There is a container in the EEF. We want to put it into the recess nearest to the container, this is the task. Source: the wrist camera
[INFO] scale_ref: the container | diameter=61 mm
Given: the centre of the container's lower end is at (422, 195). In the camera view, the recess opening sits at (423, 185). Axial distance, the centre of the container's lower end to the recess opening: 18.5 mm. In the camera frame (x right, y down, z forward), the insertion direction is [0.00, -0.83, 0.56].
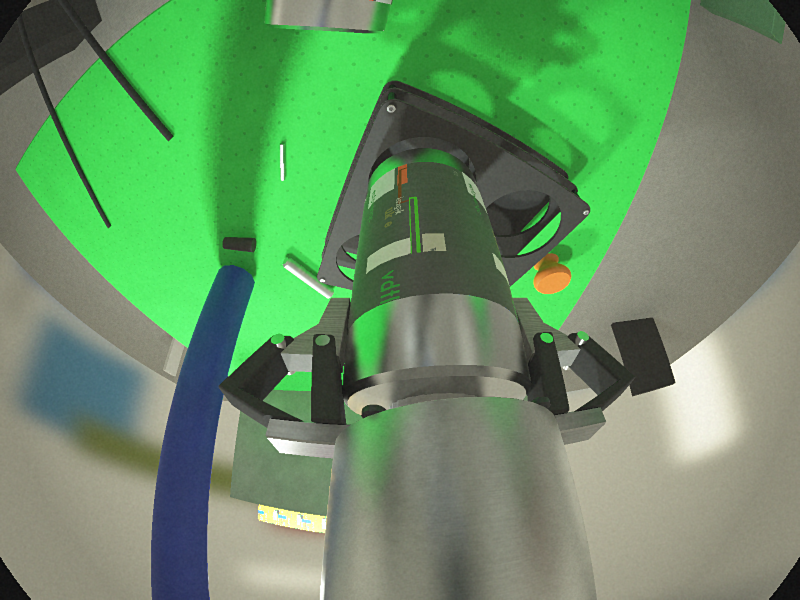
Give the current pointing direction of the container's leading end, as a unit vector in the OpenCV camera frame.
[0.00, -0.81, 0.58]

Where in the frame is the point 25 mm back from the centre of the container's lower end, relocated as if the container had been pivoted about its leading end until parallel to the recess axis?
(425, 225)

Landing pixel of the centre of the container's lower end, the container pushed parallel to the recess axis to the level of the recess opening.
(420, 178)

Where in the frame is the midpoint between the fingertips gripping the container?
(431, 306)

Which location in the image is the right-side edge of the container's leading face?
(473, 192)

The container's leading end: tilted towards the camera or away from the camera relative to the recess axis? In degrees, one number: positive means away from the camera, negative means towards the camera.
2

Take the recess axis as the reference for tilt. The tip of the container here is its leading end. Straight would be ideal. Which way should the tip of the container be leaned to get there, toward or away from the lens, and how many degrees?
Toward the lens, 2°

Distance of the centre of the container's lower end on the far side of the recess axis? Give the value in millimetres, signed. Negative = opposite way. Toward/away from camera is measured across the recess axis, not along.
-5.7

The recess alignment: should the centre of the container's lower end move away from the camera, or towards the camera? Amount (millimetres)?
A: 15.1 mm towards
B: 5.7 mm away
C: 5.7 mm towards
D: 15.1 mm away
B
